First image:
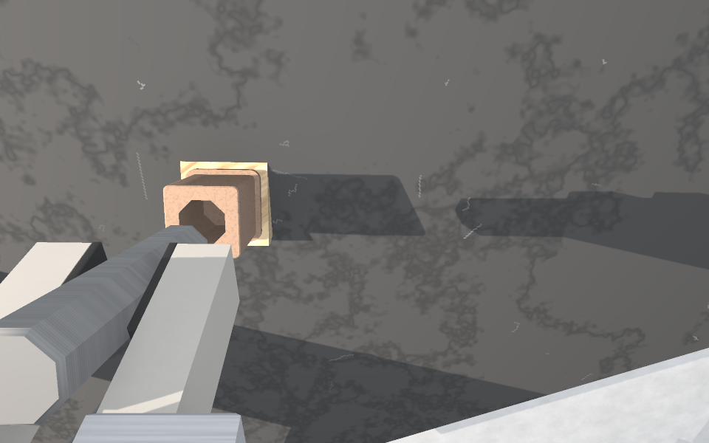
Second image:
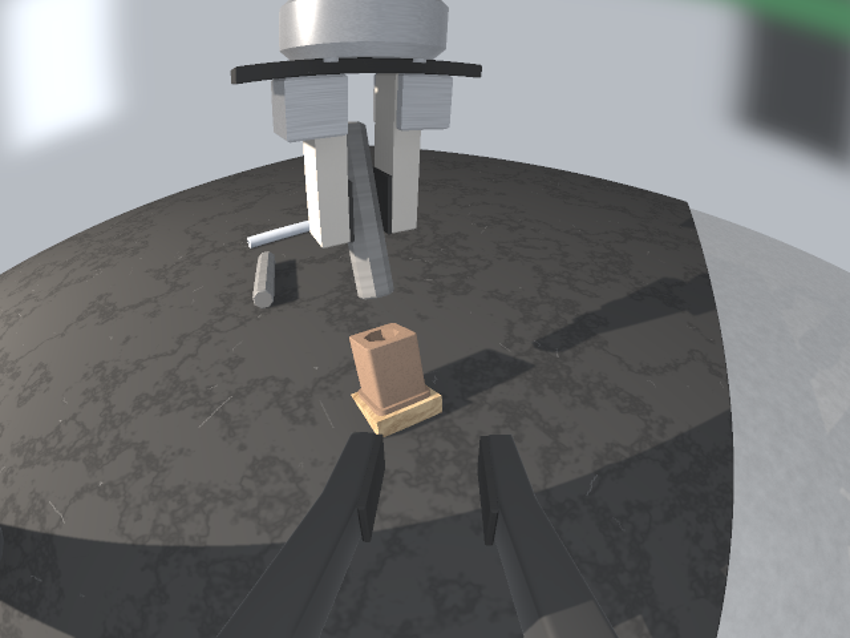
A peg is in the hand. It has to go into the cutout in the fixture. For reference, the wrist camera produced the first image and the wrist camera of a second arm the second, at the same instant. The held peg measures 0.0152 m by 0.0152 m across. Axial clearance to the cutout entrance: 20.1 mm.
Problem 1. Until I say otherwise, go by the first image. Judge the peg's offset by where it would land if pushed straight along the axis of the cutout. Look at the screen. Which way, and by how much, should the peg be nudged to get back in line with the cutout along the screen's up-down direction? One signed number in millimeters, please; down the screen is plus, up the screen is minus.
-3.6 mm
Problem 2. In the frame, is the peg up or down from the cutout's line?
It's down from the line in the frame.
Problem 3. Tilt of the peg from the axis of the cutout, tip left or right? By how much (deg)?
Left, 1 deg
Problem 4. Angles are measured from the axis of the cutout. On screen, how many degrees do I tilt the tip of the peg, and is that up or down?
2°, up
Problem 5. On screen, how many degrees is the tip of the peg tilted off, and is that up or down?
2°, down
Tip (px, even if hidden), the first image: [183, 249]
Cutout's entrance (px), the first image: [202, 222]
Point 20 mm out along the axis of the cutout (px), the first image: [182, 237]
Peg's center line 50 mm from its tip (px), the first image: [102, 310]
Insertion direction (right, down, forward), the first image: [-0.02, -0.21, 0.98]
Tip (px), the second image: [376, 295]
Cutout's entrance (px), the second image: [381, 334]
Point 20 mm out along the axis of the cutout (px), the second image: [373, 294]
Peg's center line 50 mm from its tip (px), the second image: [356, 184]
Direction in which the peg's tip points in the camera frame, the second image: [0.16, 0.95, 0.26]
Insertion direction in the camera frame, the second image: [0.15, 0.94, 0.30]
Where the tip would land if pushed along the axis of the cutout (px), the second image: [384, 336]
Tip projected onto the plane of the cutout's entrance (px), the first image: [202, 232]
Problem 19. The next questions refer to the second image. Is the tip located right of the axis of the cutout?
Yes
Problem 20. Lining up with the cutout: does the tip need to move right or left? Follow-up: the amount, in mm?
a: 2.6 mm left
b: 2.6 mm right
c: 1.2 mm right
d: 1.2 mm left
d
